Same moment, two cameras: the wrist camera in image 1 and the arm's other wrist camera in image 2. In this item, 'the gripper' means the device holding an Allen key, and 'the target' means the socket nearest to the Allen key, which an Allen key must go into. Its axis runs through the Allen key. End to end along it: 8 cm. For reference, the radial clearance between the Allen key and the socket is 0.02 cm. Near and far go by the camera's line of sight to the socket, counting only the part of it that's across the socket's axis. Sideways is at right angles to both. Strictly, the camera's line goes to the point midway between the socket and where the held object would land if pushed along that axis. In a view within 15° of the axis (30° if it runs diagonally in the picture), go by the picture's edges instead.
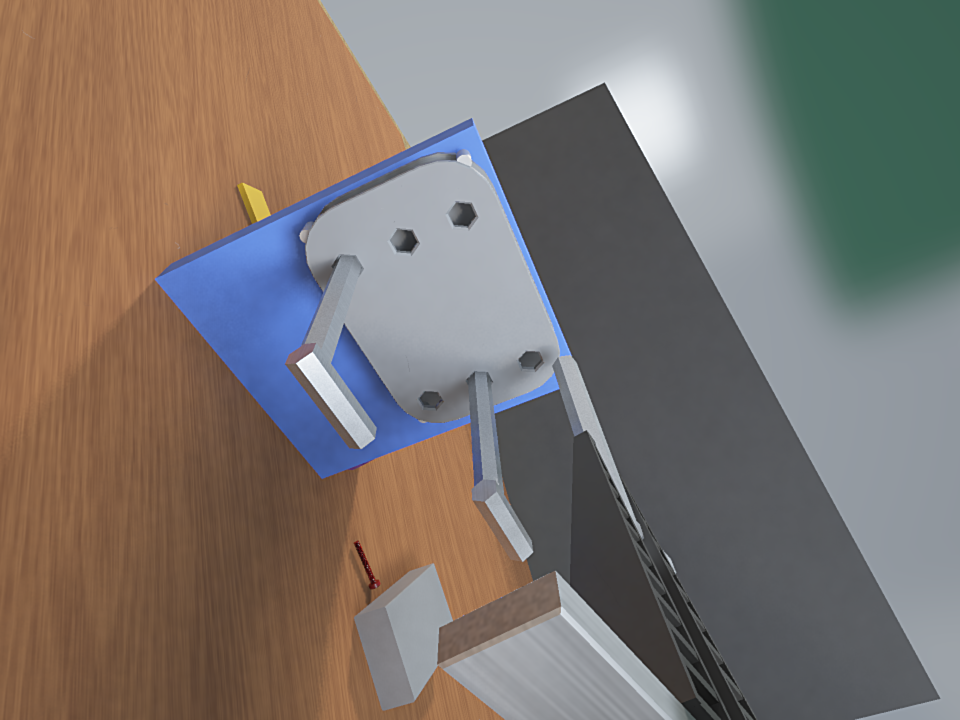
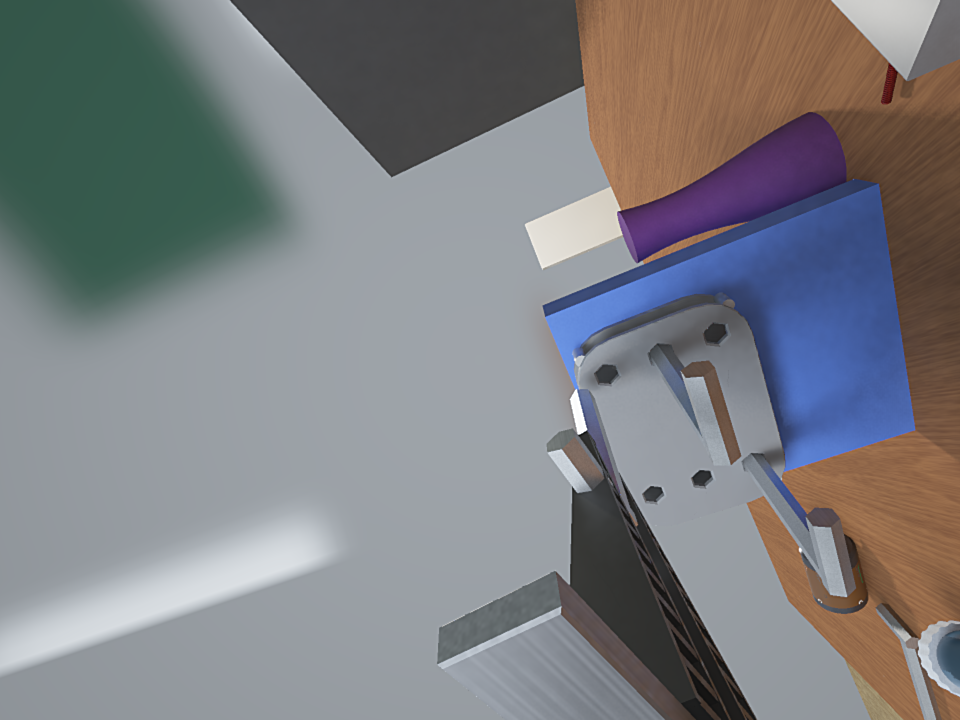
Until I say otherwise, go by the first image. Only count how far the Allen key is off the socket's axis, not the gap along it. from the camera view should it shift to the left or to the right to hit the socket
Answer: to the left

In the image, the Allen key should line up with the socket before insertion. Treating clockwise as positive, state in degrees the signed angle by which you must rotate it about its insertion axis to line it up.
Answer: +12°

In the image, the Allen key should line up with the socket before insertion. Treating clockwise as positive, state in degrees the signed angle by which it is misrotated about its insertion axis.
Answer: -12°

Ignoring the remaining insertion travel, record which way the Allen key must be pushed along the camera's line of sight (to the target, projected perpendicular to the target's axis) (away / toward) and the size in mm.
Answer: Away, 1.8 mm

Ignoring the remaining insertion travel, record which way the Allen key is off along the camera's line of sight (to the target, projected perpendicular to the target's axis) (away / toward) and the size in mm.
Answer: Toward, 1.8 mm

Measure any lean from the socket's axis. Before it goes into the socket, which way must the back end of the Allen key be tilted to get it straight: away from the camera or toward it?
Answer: The back end must be tilted 5° toward the camera.
